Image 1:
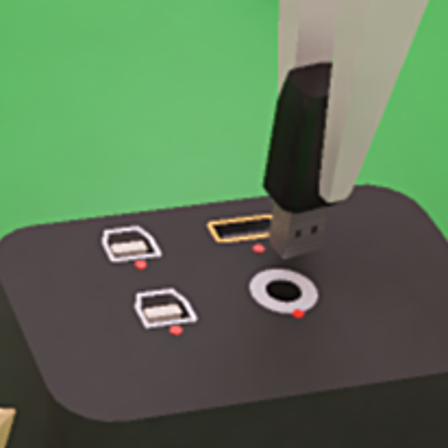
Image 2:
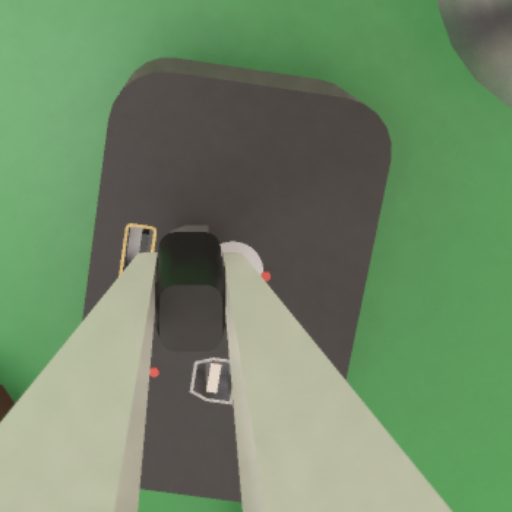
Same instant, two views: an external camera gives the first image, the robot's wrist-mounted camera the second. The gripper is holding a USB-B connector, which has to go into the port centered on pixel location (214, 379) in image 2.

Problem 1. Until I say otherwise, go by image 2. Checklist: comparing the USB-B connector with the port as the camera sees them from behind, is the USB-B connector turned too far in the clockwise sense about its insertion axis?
No

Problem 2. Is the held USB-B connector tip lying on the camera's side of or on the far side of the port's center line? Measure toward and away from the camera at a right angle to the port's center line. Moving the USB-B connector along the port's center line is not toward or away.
camera's side

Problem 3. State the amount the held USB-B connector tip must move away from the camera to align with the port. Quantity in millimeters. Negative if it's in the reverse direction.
30.0

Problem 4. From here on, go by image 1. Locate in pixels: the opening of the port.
(163, 307)

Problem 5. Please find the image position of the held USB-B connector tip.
(291, 244)

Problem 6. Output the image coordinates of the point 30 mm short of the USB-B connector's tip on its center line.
(315, 114)

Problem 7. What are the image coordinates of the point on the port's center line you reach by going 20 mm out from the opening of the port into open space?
(175, 220)

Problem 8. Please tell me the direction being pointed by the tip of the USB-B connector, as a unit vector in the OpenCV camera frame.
[-0.04, 0.81, 0.59]

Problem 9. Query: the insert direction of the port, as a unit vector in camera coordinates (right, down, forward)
[-0.05, 0.81, 0.58]

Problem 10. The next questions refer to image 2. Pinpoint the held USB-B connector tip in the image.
(189, 244)

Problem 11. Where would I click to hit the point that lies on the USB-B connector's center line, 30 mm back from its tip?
(190, 300)

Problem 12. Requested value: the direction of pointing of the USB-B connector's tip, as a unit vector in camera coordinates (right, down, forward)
[-0.01, -0.23, 0.97]

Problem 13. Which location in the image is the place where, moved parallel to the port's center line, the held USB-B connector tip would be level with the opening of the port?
(189, 240)

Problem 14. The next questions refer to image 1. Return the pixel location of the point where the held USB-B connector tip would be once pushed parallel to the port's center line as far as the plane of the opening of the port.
(289, 256)

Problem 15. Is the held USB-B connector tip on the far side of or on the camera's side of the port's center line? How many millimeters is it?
far side, 21.5 mm

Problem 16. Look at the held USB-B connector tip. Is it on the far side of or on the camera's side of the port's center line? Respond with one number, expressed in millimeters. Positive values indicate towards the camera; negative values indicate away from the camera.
-21.5
